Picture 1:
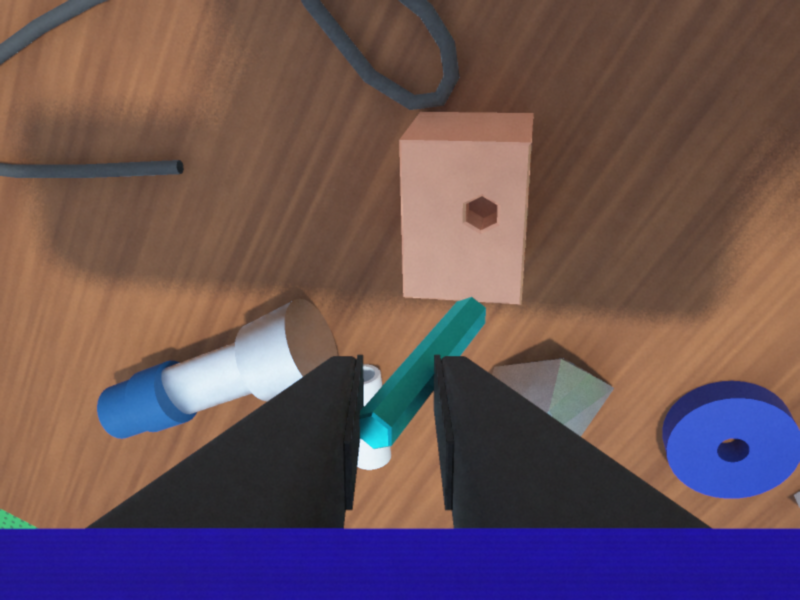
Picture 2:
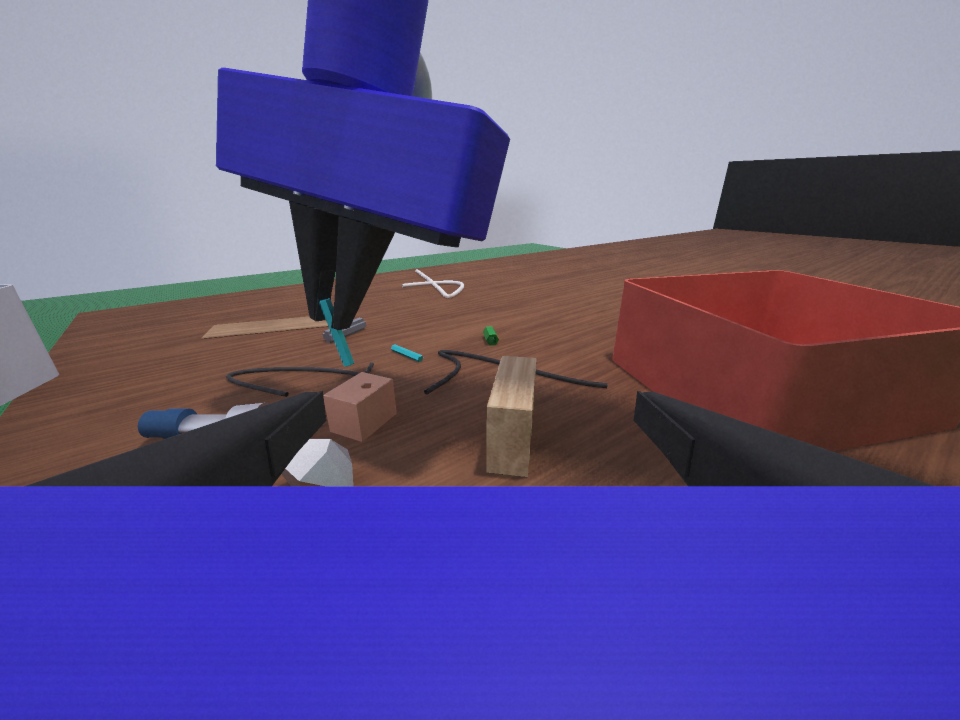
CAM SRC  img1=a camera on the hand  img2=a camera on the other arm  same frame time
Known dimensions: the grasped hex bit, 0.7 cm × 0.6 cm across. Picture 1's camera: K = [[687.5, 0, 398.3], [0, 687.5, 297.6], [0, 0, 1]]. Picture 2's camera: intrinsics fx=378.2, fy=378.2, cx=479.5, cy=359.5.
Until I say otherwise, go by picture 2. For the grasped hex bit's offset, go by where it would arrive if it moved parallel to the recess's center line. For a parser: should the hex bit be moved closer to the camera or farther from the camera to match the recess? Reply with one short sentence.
It should be moved farther from the camera.
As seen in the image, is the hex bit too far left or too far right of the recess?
Too far left
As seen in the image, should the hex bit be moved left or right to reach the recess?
Right
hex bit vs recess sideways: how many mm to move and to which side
8.6 mm, right
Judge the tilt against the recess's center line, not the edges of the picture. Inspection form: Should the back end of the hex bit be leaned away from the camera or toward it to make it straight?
The back end should be leaned 11° toward the camera.
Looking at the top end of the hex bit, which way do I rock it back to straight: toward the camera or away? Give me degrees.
Toward the camera, 11°
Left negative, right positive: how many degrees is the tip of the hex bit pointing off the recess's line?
11°
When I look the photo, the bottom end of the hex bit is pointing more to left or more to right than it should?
right
